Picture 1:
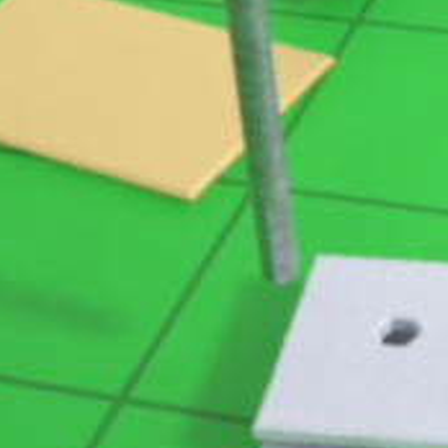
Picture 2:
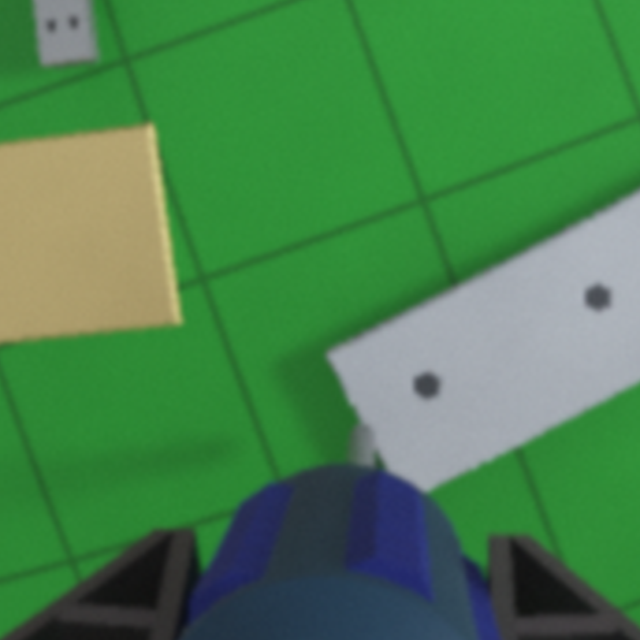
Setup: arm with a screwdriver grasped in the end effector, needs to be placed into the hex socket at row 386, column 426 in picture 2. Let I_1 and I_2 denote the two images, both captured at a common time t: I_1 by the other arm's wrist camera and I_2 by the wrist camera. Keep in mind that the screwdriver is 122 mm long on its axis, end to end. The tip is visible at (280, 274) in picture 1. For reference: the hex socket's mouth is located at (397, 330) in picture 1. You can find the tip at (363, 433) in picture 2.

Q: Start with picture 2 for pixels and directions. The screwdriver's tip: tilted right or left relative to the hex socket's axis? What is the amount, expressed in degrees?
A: 1° left
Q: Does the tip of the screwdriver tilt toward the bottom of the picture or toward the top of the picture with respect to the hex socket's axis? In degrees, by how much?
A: 1° down
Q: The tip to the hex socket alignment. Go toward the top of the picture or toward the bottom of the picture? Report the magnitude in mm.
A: 6 mm up
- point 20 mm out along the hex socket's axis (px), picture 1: (379, 169)
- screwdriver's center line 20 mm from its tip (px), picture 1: (258, 105)
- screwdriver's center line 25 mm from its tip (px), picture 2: (359, 465)
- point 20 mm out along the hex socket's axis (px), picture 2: (426, 406)
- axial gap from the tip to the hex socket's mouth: 7 mm
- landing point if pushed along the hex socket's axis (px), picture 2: (365, 425)
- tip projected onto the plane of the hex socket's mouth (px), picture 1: (289, 331)
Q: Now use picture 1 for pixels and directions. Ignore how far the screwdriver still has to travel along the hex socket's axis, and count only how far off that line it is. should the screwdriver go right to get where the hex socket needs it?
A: yes
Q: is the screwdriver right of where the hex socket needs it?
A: no
